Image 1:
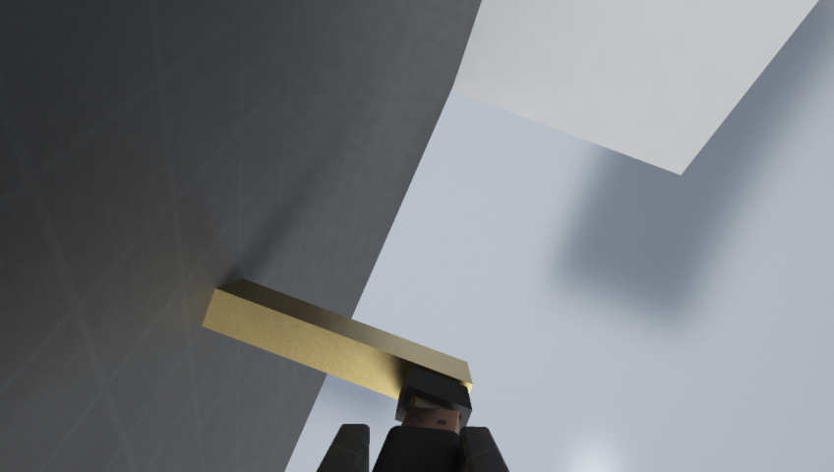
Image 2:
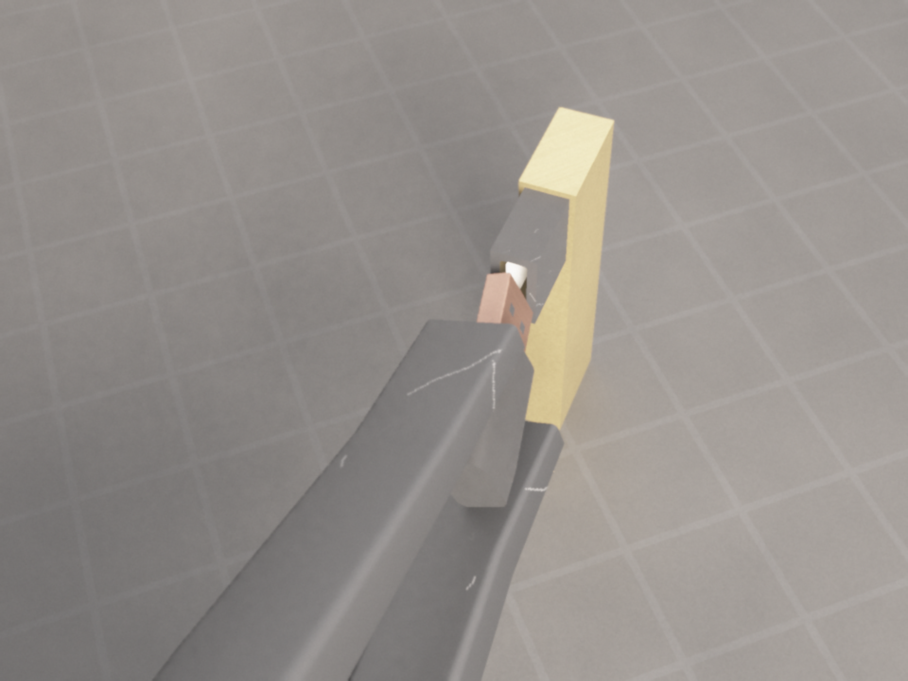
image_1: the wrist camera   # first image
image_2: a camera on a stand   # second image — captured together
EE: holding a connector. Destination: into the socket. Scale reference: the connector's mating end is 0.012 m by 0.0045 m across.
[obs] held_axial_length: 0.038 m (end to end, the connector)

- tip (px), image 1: (433, 417)
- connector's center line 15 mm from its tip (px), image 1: (422, 454)
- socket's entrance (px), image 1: (433, 414)
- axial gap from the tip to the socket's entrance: 1.3 mm

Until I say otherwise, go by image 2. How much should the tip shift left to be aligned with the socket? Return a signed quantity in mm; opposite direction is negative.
0.0

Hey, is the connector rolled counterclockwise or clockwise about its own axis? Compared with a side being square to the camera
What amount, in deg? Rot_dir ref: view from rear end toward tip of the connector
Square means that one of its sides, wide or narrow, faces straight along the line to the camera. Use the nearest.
counterclockwise, 27°

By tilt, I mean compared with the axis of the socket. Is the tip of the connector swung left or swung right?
It's swung left.

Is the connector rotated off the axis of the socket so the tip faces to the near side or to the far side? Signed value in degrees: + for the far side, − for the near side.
-2

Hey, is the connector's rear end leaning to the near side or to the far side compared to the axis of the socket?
far side
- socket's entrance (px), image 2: (513, 288)
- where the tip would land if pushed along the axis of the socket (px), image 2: (513, 288)
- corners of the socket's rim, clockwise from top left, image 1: (412, 395), (462, 414), (454, 434), (404, 415)
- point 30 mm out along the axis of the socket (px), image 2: (446, 417)

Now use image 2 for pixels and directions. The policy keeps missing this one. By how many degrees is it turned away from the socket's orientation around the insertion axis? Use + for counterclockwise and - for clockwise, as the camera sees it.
19°

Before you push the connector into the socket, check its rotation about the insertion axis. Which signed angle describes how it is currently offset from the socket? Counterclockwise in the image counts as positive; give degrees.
+19°
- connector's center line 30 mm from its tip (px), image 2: (479, 441)
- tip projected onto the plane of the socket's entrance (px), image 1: (433, 414)
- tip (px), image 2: (510, 293)
